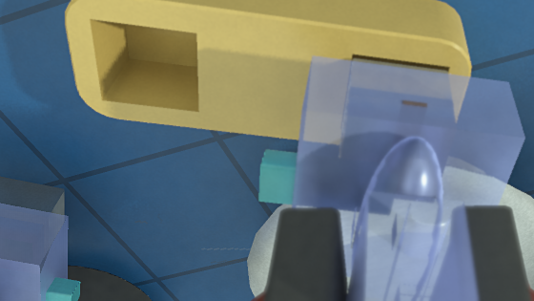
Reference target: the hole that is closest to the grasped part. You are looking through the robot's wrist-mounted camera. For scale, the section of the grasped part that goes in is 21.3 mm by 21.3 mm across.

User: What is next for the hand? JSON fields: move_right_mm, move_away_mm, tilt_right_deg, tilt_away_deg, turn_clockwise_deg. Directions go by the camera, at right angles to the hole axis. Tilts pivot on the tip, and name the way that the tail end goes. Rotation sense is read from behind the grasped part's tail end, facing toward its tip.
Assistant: {"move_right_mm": 0.2, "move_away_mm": -0.1, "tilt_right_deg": 0, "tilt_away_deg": 0, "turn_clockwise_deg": 0}
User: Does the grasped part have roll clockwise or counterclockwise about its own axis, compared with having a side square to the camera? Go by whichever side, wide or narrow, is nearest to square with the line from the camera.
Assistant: Clockwise
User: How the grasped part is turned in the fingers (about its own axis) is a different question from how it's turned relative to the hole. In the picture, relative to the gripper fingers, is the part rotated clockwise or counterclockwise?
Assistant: It's rotated clockwise.
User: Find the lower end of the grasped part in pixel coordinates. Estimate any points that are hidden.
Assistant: (392, 99)
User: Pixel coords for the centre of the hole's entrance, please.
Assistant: (393, 99)
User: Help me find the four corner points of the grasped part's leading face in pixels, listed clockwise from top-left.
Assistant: (355, 58), (444, 70), (426, 137), (343, 127)
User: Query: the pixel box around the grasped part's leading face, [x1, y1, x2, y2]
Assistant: [343, 58, 444, 137]
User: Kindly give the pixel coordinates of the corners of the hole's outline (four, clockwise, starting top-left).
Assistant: (352, 53), (450, 66), (429, 139), (340, 128)
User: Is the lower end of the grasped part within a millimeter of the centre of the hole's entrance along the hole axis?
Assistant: Yes
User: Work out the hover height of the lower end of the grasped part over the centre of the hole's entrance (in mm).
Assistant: 0.2
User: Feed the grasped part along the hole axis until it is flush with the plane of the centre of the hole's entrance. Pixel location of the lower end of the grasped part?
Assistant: (392, 99)
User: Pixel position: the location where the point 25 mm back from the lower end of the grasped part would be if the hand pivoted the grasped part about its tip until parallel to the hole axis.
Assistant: (394, 179)
